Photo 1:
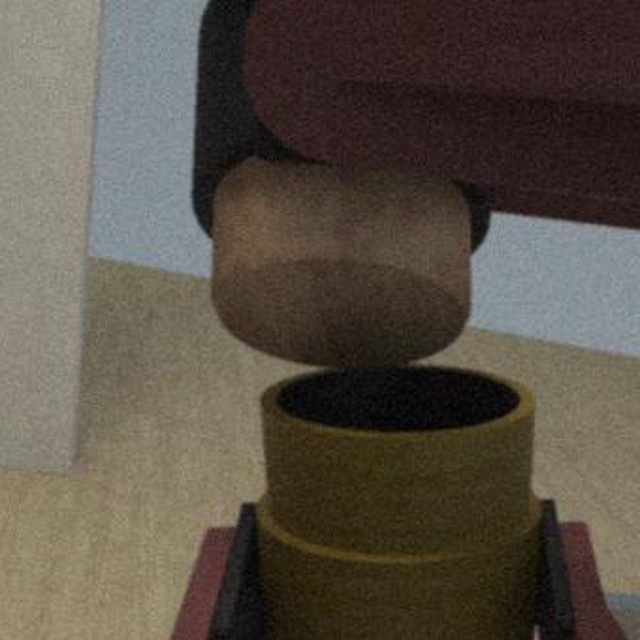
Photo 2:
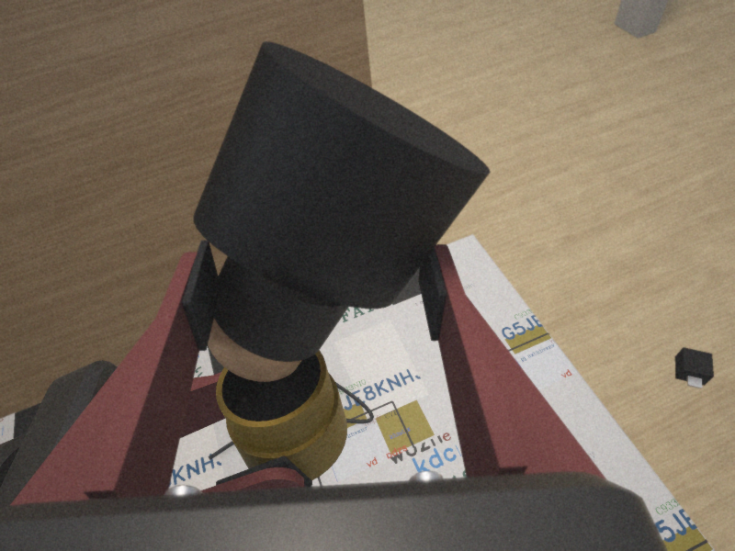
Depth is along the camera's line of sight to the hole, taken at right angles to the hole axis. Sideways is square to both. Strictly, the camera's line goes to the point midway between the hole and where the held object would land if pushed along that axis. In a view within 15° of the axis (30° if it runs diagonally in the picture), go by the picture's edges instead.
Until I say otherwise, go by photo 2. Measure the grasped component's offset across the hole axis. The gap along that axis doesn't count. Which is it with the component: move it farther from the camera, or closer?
Move it closer to the camera, 6.9 mm.
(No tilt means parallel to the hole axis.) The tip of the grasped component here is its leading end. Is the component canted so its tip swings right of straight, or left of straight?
Left
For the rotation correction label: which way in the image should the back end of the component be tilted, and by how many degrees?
Left, 35°
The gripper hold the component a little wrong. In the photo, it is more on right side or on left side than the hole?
Left side
